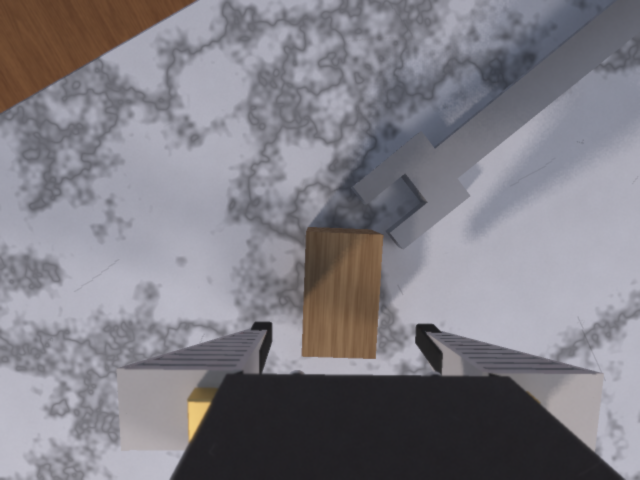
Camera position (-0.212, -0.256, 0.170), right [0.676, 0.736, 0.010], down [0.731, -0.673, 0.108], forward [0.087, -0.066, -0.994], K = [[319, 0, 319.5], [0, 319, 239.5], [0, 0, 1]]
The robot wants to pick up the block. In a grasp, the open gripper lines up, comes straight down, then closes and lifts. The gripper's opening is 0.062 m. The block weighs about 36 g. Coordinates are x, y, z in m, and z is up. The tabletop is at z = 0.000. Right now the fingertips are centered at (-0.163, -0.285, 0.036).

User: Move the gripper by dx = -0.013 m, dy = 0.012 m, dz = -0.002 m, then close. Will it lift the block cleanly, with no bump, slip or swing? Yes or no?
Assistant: No

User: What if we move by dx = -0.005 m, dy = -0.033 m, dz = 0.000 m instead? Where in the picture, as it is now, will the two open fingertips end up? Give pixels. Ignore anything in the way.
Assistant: (209, 373) and (350, 374)
